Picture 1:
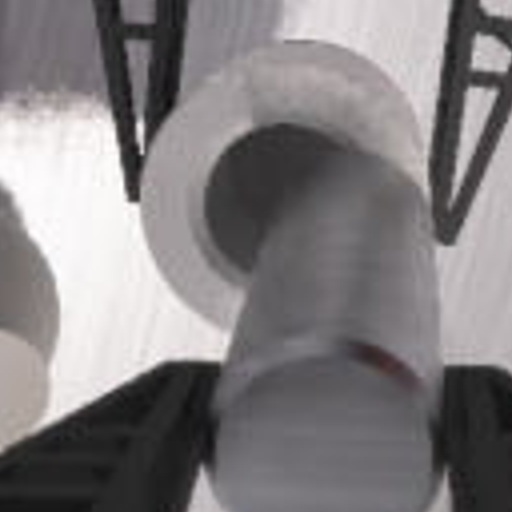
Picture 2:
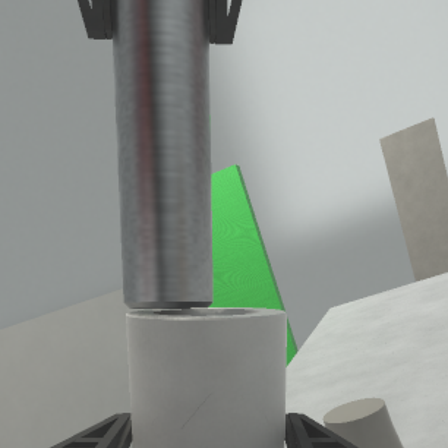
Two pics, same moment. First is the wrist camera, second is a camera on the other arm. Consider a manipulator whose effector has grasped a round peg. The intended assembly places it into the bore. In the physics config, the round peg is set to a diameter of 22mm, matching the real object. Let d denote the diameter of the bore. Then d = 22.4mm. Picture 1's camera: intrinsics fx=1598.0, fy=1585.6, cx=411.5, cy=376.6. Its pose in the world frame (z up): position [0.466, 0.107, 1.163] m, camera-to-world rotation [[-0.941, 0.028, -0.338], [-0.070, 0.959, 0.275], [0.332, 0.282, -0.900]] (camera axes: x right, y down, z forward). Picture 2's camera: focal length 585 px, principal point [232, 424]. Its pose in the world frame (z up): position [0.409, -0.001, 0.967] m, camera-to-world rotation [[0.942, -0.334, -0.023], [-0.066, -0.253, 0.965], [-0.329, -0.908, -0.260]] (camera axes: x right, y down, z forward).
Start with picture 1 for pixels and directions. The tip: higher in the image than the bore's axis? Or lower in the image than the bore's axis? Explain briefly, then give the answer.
Tip at [352, 229], bore at [284, 208]
Gap along the axis ≈ 0.8 mm
Pushed straight in, it lands at [352, 227]
Its miss has a component of 20.0 px toward the bottom of the picture
Scale that way ≈ 7.26 px/mm
Offset = 20.0 / 7.26 = 2.8 mm
Answer: lower
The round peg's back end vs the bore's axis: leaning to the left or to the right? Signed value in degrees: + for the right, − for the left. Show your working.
Tip at [352, 229]
50 mm back along its center line: [337, 349]
If it were straight, that would be at [340, 317]
The difference has a component of 3.5 px to the left
At about 9.51 px/mm, that's 3.5 / 9.51 = 0.4 mm
Its back end leans asin(0.4 / 50) = 0° that way
Answer: 0
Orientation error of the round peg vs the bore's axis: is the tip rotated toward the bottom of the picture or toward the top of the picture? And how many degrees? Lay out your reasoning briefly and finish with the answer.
Tip at [352, 229]
50 mm back along its center line: [337, 349]
If it were straight, that would be at [340, 317]
The difference has a component of 32.0 px toward the bottom of the picture
At about 9.14 px/mm, that's 32.0 / 9.14 = 3.5 mm
Its back end leans asin(3.5 / 50) = 4° that way, so its tip points toward the top of the picture
Answer: 4° up
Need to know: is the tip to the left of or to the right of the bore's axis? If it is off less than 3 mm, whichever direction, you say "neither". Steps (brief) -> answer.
Tip at [352, 229], bore at [284, 208]
Gap along the axis ≈ 0.8 mm
Pushed straight in, it lands at [352, 227]
Its miss has a component of 67.6 px to the right
Scale that way ≈ 7.4 px/mm
Offset = 67.6 / 7.4 = 9.1 mm
Answer: right
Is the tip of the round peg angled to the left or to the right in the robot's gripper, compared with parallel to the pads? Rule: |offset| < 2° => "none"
none
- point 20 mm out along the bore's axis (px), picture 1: [274, 236]
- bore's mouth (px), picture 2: [206, 311]
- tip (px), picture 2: [169, 308]
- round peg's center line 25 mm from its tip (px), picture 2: [165, 202]
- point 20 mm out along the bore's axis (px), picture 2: [205, 226]
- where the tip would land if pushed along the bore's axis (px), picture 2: [169, 311]
